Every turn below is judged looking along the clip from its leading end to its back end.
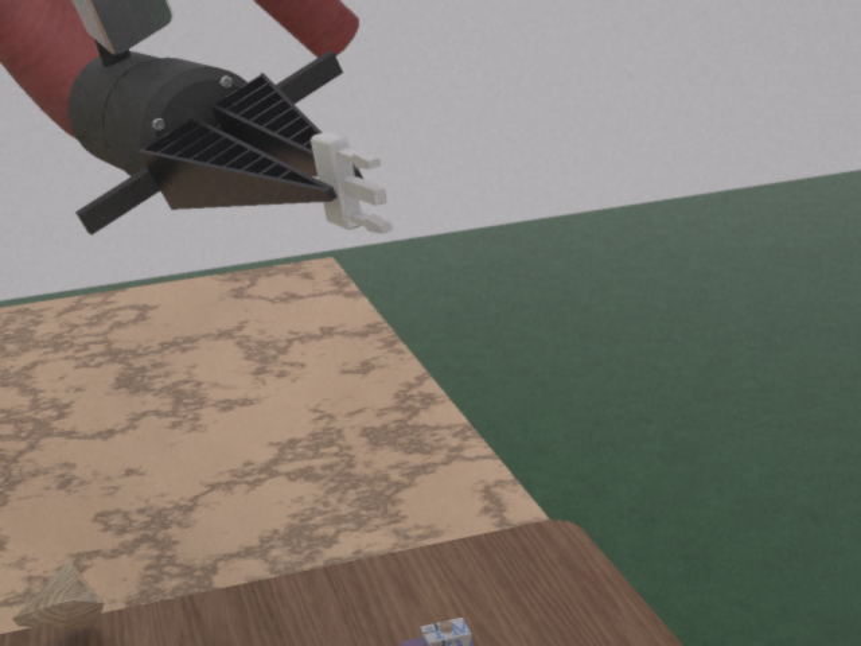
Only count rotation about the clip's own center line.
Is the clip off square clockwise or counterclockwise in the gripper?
clockwise
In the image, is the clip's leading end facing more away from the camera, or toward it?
toward
